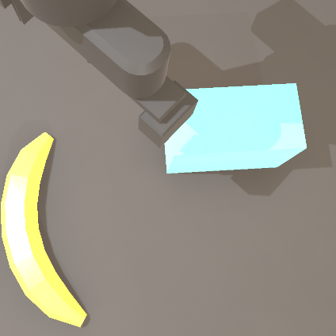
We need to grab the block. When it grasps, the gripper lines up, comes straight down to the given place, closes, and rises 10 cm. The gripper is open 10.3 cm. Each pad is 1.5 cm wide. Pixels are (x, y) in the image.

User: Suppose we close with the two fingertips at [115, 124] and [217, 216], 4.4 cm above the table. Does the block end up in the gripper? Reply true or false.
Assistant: false
